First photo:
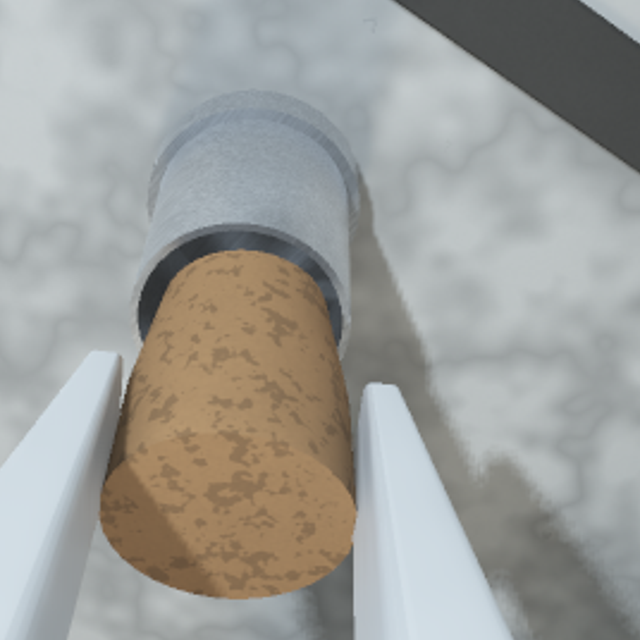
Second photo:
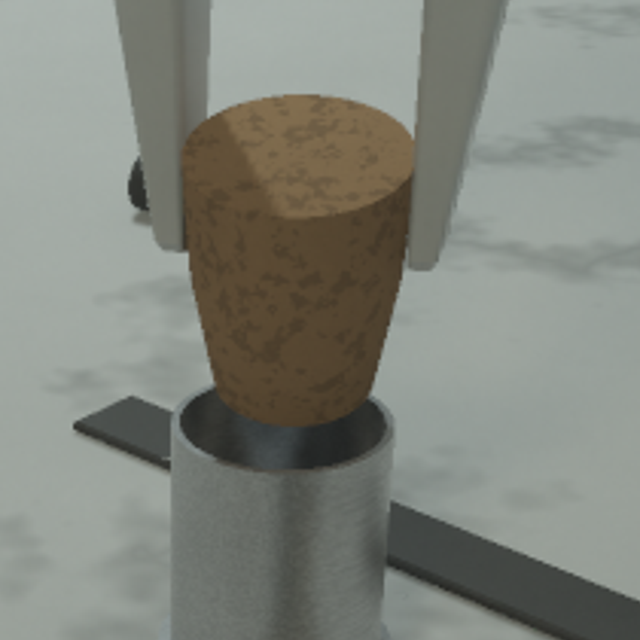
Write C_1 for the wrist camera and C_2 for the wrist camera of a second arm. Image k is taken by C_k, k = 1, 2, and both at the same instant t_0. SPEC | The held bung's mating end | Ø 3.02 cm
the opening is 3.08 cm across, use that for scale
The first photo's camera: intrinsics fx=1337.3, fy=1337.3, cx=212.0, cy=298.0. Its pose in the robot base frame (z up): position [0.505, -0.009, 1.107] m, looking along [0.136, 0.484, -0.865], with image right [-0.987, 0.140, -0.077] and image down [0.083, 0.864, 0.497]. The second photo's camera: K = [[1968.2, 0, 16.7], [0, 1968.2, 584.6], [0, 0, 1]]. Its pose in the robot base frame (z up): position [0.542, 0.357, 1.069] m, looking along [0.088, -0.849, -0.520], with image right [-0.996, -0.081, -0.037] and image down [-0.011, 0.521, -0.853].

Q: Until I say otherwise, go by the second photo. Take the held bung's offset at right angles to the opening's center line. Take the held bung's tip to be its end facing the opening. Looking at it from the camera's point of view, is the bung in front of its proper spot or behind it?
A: behind
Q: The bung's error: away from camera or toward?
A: Away from the camera.
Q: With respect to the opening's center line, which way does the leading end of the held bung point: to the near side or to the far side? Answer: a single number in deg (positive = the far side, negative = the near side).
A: 12
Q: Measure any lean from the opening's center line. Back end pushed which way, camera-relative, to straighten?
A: Away from the camera.
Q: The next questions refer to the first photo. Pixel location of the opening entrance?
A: [239, 322]
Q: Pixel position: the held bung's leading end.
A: [244, 313]
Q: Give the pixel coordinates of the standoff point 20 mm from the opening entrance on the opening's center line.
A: [230, 397]
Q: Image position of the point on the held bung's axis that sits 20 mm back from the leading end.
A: [236, 414]
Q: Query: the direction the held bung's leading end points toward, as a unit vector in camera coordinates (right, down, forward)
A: [0.07, -0.66, 0.74]
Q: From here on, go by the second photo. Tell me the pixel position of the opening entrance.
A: [282, 421]
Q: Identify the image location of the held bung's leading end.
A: [293, 377]
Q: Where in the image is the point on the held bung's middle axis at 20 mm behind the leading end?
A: [295, 264]
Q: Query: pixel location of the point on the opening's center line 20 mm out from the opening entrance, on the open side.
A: [287, 297]
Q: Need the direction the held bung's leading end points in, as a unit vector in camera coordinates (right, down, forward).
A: [0.08, 0.73, 0.68]
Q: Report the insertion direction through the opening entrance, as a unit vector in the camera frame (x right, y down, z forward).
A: [0.04, 0.85, 0.52]
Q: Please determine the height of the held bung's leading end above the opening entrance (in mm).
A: 5.2 mm
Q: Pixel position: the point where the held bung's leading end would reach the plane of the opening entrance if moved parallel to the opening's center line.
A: [292, 408]
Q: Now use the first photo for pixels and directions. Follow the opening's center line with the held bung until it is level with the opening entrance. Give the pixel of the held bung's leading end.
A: [246, 295]
